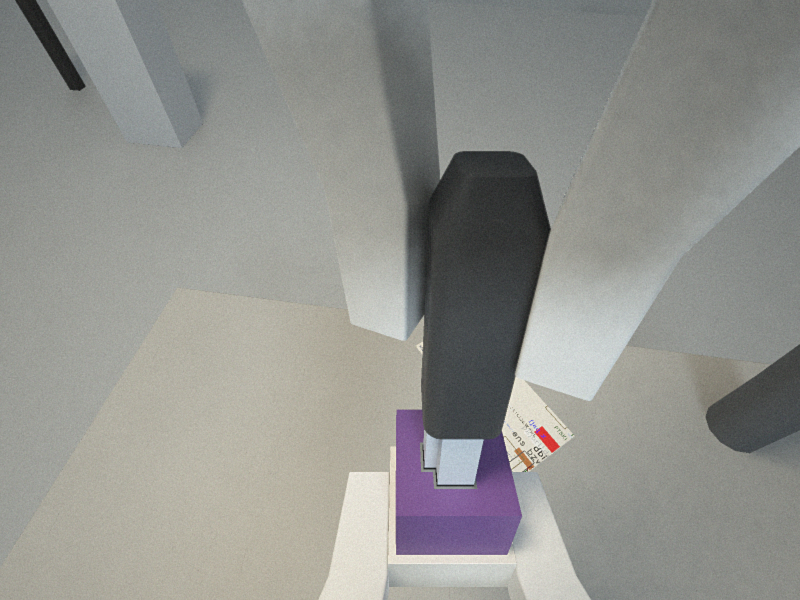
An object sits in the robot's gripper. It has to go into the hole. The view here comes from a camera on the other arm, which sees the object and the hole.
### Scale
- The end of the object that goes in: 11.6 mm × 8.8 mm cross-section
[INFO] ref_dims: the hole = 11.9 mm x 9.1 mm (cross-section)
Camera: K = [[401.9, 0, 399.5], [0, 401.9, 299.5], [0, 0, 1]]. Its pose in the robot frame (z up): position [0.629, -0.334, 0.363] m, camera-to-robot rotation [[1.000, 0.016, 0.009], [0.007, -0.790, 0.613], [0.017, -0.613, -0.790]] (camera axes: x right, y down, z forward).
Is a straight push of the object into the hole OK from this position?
Yes. It's lined up and straight, so slide it straight in.
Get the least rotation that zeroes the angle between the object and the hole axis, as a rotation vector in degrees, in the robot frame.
[0, 0, 0]
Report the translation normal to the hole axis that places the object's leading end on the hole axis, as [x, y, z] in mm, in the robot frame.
[0.0, 0.1, 0.0]
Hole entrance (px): (452, 456)
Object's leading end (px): (452, 456)
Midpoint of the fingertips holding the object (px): (469, 334)
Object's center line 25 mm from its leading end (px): (465, 365)
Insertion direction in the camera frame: [0.00, 0.80, 0.60]
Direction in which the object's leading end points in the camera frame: [0.00, 0.80, 0.60]
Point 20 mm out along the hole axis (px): (461, 387)
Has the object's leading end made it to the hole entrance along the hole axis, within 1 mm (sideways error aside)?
Yes
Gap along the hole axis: 0.0 cm
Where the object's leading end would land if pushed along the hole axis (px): (452, 457)
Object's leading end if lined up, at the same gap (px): (452, 455)
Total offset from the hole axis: 0.0 cm
